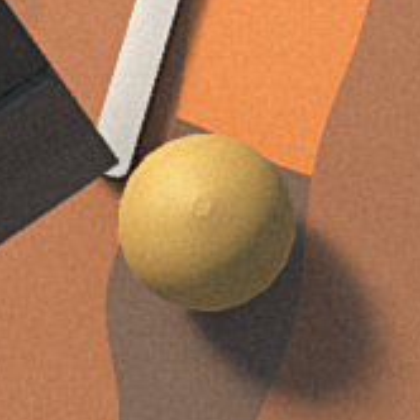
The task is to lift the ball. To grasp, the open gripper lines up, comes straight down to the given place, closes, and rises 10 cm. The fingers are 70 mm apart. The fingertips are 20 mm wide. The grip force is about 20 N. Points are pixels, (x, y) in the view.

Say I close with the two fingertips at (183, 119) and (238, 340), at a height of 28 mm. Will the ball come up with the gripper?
Yes.
